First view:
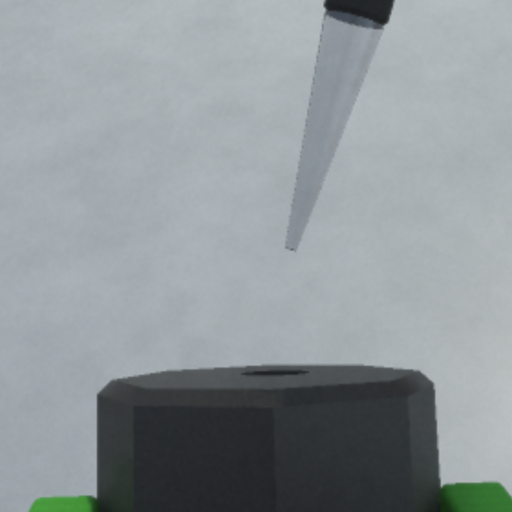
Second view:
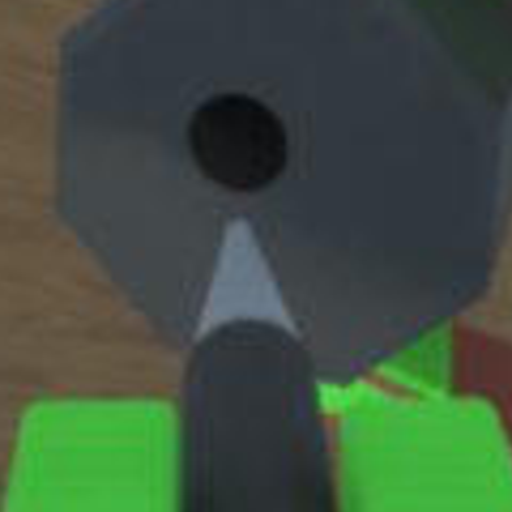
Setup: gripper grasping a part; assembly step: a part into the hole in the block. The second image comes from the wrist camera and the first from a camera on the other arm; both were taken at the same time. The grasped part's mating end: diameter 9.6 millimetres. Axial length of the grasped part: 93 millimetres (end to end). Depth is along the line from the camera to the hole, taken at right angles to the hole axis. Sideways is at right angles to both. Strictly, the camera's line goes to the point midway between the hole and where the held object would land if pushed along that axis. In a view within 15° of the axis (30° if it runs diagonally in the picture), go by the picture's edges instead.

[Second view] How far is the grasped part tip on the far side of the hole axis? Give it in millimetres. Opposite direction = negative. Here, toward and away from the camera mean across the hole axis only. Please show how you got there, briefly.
The second view: tip at (238, 230), hole at (237, 142)
The first view: tip at (290, 249), hole at (275, 372)
Let g be the gap along the axis, d the offset away from the second view's camera, and s the offset to the right in the second view
s ≈ 4.5 mm
In the second view it looks 6.7 mm out along the axis: 0.5 g + 0.87 d - 0.02 s = 6.7
In the first view it looks 18.6 mm out along the axis: 1.0 g - 0.07 s = 18.6
Solving: g = 18.9 mm, d = -3.1 mm
So: -3.1
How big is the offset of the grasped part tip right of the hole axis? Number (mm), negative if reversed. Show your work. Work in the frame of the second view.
Tip at (238, 230), hole at (237, 142)
Gap along the axis ≈ 19.0 mm
Pushed straight in, it lands at (288, 144)
Its miss has a component of 44.5 px right
Scale that way ≈ 9.8 px/mm
Offset = 44.5 / 9.8 = 4.5 mm
So: 4.5
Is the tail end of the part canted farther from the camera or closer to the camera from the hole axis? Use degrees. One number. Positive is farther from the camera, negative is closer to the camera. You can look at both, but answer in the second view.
-18
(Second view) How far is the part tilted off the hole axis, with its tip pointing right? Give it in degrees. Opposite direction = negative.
-10
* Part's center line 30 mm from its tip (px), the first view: (342, 63)
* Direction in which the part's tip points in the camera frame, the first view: [-0.27, 0.96, 0.01]
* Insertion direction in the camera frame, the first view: [0.03, 0.98, -0.18]
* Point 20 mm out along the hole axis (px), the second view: (180, 233)
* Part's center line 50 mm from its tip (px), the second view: (254, 451)
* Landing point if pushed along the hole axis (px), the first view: (295, 374)
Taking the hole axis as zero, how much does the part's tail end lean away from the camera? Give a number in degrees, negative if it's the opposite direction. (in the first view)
-10
